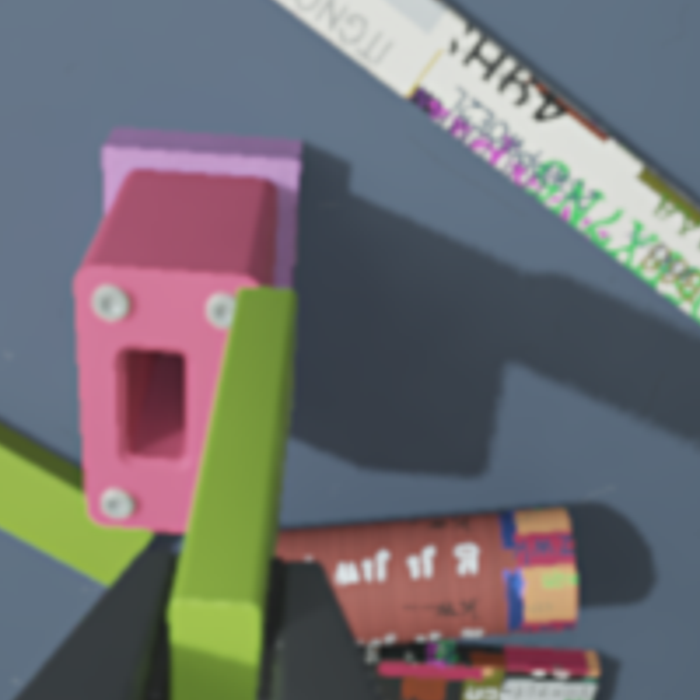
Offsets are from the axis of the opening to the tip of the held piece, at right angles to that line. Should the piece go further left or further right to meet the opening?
left

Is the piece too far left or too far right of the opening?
right

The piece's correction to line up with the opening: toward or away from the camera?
Away

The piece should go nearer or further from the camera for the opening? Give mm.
Further, 17.6 mm.
